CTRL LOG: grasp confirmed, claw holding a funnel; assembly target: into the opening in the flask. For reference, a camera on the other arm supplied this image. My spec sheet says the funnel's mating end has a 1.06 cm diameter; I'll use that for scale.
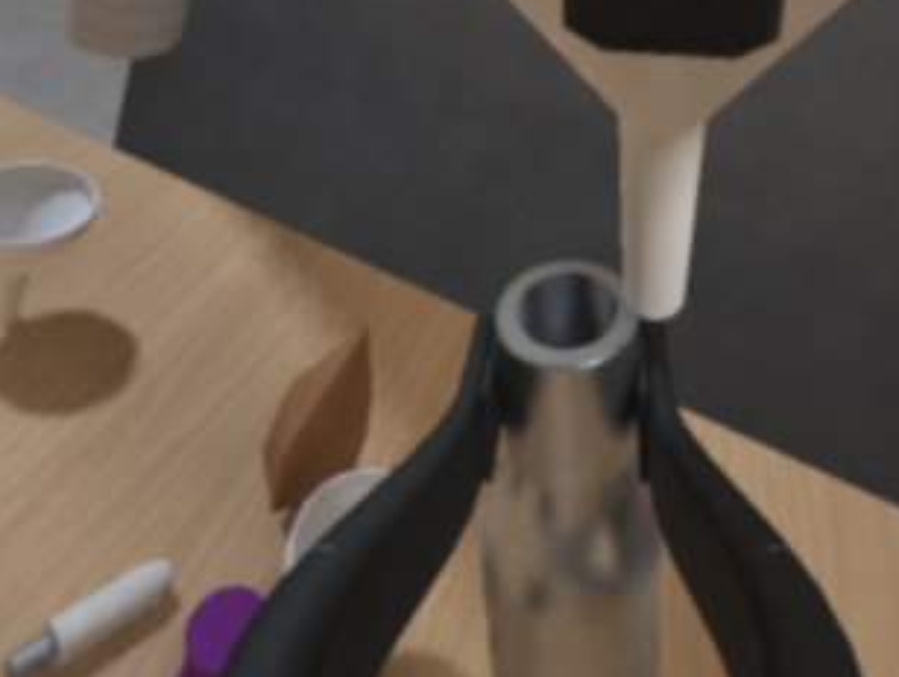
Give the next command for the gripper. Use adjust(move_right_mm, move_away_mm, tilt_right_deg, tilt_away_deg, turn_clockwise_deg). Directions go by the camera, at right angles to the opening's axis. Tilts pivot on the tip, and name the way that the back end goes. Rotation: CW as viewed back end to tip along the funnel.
adjust(-12.3, -2.2, 0, 6, 0)
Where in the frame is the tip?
(653, 294)
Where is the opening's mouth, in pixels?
(567, 308)
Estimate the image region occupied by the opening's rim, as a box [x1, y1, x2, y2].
[516, 272, 617, 349]
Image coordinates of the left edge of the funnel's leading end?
(624, 294)
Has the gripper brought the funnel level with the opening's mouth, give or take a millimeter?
yes
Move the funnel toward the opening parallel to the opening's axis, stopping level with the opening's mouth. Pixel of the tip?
(653, 297)
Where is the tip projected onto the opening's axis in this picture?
(567, 306)
